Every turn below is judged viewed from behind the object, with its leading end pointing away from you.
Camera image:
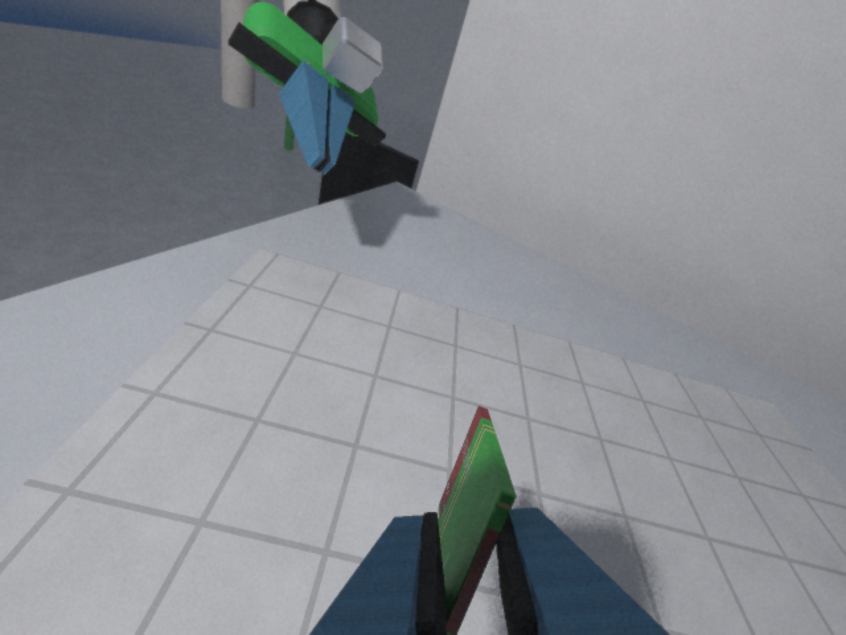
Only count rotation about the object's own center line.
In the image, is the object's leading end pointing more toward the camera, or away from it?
Away

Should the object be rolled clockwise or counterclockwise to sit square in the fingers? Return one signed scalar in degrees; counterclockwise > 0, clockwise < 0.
26.0
